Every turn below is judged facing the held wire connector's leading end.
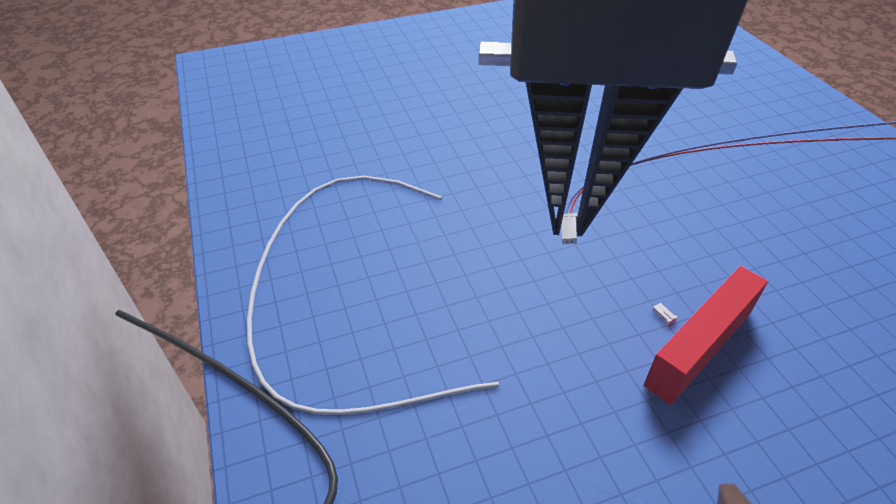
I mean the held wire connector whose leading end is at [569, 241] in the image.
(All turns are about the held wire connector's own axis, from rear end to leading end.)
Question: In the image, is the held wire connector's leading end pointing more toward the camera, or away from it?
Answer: Toward
